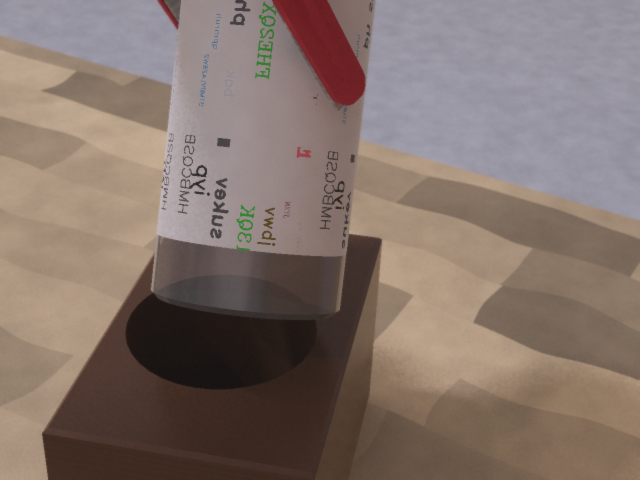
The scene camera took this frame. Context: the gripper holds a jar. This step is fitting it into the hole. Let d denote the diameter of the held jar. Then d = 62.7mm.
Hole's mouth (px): [221, 327]
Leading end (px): [245, 304]
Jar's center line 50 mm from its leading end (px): [262, 154]
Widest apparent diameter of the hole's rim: 191 px
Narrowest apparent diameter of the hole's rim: 114 px
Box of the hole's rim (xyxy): [125, 274, 316, 389]
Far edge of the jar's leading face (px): [239, 293]
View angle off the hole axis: 53°
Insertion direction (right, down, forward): [-0.04, 0.85, 0.53]
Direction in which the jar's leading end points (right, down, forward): [-0.11, 0.99, 0.06]
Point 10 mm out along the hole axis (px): [221, 304]
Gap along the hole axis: 16.8 mm
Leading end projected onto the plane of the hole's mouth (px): [245, 344]
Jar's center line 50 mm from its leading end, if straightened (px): [245, 171]
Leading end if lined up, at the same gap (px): [221, 287]
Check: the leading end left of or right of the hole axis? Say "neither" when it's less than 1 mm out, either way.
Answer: Right
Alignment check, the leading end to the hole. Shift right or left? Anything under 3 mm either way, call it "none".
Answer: Left
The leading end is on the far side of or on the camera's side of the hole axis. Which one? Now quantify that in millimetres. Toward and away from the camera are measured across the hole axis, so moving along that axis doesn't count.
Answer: Camera's side, 9.9 mm
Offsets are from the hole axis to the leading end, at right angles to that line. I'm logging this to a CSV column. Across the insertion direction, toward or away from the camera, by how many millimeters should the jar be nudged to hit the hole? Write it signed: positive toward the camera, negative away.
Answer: -9.9
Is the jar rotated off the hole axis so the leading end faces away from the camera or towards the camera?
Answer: Towards
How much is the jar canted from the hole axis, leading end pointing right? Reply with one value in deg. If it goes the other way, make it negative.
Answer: -7
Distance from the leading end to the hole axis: 12.7 mm
